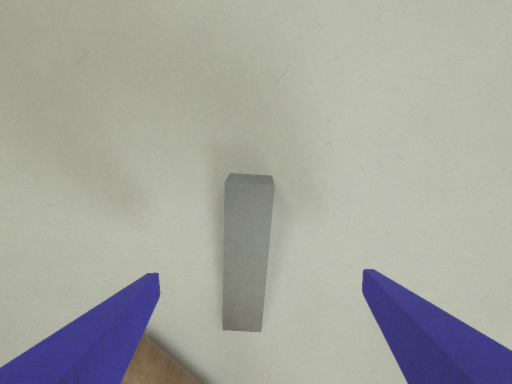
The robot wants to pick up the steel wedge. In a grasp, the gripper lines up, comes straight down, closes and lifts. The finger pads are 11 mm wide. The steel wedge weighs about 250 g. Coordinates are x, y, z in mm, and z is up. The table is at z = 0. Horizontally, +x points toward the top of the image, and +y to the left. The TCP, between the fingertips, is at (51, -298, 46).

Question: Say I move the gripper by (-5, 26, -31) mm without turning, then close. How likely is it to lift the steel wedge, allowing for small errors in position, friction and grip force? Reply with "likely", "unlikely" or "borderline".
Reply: borderline

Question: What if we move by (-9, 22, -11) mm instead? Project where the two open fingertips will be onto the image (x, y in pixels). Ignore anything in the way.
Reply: (120, 291) and (305, 288)

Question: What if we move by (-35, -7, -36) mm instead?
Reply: (194, 311) and (349, 308)

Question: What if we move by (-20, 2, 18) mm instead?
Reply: (144, 356) and (369, 353)

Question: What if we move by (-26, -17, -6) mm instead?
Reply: (205, 330) and (392, 327)

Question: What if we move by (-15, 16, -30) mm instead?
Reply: (147, 282) and (310, 279)

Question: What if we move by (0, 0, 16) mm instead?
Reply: (147, 303) and (375, 300)
